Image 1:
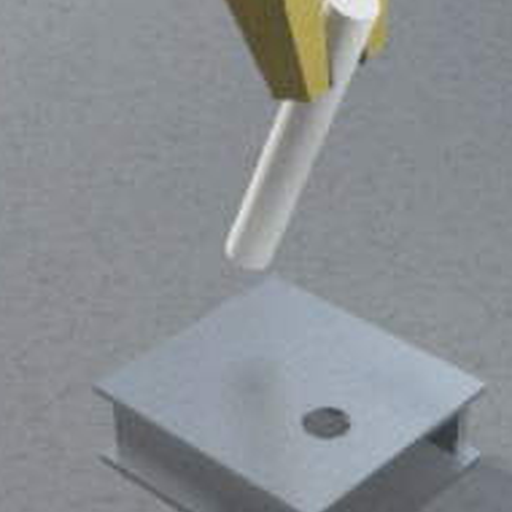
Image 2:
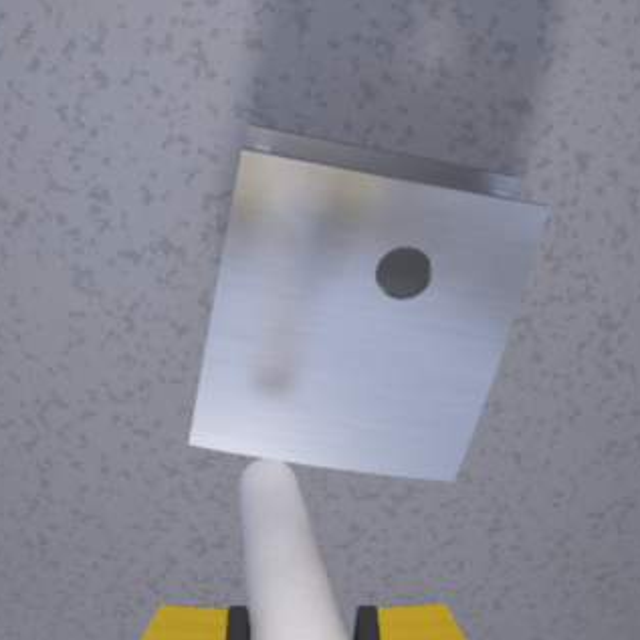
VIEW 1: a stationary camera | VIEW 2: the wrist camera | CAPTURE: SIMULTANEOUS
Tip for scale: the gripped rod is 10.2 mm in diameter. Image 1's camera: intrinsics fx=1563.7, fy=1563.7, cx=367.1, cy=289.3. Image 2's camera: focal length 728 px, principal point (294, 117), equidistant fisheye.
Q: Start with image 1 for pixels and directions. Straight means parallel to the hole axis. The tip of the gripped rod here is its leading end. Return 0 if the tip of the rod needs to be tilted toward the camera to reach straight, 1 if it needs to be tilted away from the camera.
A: 0
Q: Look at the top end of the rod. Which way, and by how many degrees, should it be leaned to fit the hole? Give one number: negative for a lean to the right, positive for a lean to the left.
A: +16.7°
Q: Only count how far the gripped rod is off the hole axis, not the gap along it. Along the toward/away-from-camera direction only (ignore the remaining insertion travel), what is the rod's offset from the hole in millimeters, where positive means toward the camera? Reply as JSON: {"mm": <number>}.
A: {"mm": -39.2}
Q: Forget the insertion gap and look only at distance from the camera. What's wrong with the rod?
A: Too far from the camera.
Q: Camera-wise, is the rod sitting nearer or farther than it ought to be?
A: farther
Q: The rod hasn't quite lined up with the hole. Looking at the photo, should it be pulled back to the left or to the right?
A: It should be pulled back to the right.
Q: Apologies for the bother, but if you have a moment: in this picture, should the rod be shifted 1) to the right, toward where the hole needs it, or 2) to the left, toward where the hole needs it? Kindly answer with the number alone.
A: 1
